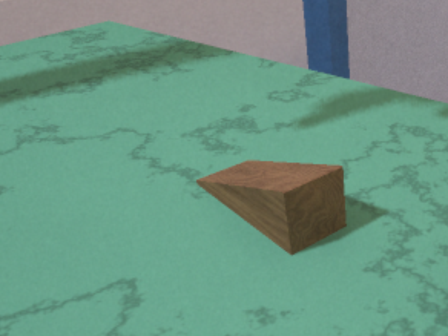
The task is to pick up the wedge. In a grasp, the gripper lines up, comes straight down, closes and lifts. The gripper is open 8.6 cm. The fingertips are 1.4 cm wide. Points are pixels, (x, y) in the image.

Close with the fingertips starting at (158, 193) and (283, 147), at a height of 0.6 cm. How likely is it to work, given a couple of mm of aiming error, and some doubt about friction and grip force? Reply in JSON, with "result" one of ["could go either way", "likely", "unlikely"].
{"result": "could go either way"}
